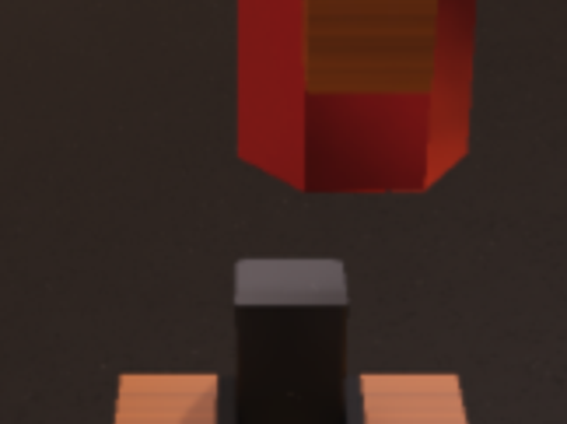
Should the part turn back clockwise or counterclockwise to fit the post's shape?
counterclockwise
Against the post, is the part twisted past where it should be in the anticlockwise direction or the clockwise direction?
clockwise
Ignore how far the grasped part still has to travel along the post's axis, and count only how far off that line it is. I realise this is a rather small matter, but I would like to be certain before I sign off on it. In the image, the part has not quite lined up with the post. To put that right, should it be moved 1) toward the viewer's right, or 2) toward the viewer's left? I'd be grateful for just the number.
2
